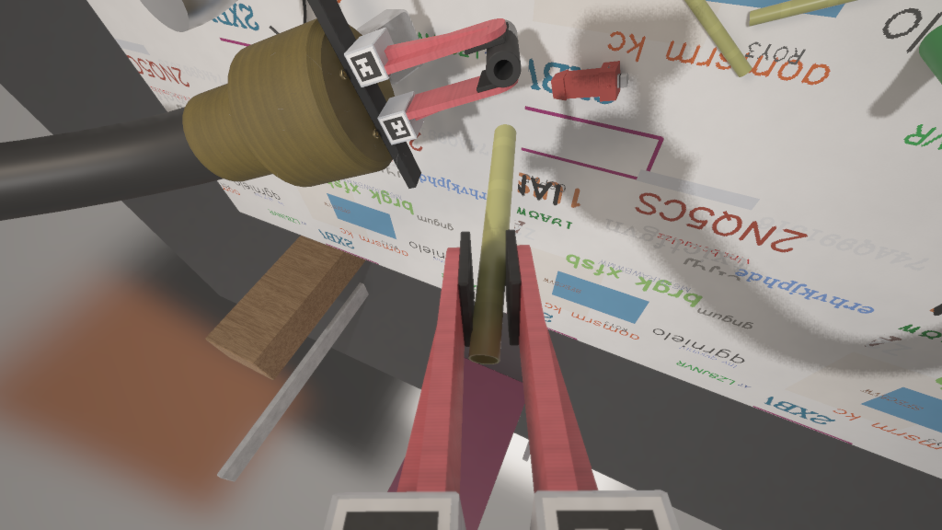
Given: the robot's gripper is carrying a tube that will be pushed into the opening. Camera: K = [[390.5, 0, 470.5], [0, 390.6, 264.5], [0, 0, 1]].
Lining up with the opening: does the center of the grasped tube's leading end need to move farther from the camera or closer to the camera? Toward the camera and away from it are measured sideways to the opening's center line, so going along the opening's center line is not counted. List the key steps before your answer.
Tip at (505, 133), opening at (503, 70)
Gap along the axis ≈ 65.1 mm
Pushed straight in, it lands at (503, 61)
Its miss has a component of 8.1 px closer to the camera
Scale that way ≈ 2.32 px/mm
Offset = 8.1 / 2.32 = 3.5 mm
Answer: farther

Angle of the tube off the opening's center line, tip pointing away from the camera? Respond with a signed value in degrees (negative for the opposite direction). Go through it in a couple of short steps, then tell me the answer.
Tip at (505, 133)
50 mm back along its center line: (493, 259)
If it were straight, that would be at (508, 232)
The difference has a component of 29.6 px farther from the camera
At about 2.78 px/mm, that's 29.6 / 2.78 = 10.6 mm
Its tail end leans asin(10.6 / 50) = 12° that way, so its tip points closer to the camera
Answer: -12

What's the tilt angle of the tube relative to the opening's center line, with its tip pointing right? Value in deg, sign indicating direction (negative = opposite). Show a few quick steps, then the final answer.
Tip at (505, 133)
50 mm back along its center line: (493, 259)
If it were straight, that would be at (508, 232)
The difference has a component of 16.4 px left
At about 3.86 px/mm, that's 16.4 / 3.86 = 4.2 mm
Its tail end leans asin(4.2 / 50) = 5° that way, so its tip points right
Answer: 5

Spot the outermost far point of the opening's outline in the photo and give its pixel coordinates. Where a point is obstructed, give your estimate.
(503, 80)

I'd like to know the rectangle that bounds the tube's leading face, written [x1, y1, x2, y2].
[494, 124, 516, 141]

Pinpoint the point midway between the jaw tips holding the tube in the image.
(488, 262)

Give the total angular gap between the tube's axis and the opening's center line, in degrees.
13°
